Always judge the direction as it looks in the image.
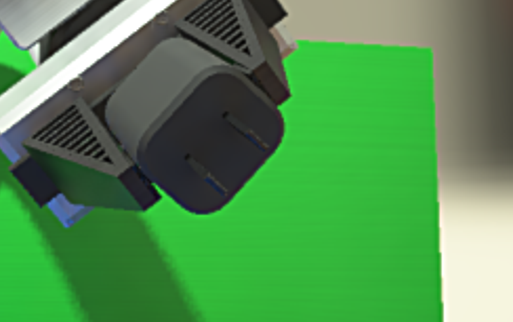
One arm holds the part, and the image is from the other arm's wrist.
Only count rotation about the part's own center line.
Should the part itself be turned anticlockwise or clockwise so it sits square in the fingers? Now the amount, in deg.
10 degrees clockwise

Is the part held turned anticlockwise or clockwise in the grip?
anticlockwise
